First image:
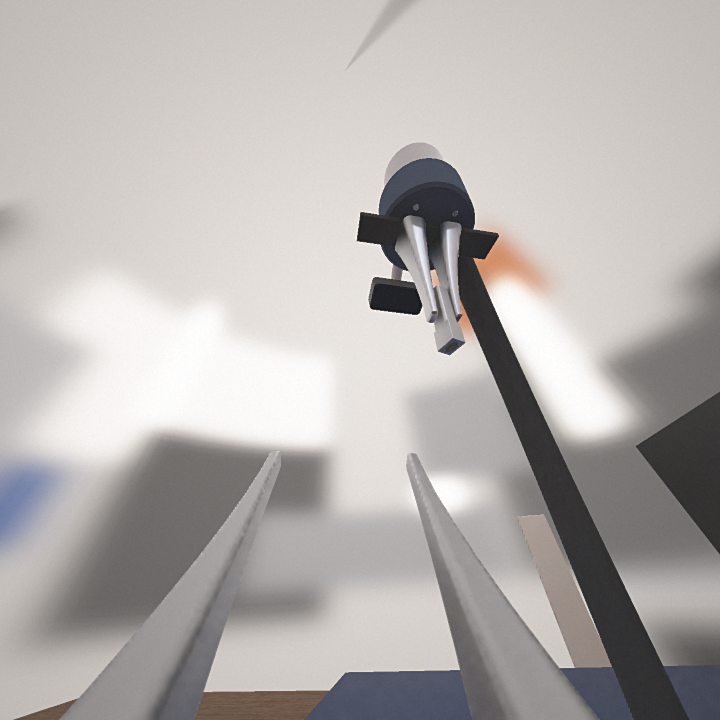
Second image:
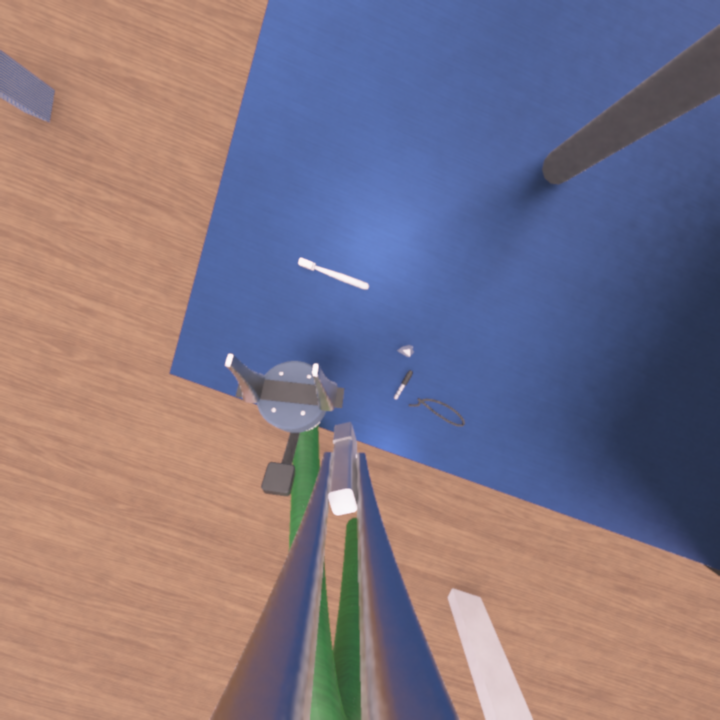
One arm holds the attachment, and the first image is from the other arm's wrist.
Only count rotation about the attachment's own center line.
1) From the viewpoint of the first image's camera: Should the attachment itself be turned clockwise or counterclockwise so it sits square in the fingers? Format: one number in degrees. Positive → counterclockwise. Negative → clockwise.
16
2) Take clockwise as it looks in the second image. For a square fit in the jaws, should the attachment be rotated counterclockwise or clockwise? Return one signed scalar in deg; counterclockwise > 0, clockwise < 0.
-16
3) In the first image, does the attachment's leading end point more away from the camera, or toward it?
toward
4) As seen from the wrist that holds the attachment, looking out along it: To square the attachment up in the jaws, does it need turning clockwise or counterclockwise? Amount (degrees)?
clockwise, 16 deg
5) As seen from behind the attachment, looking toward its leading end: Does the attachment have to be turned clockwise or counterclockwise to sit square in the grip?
clockwise
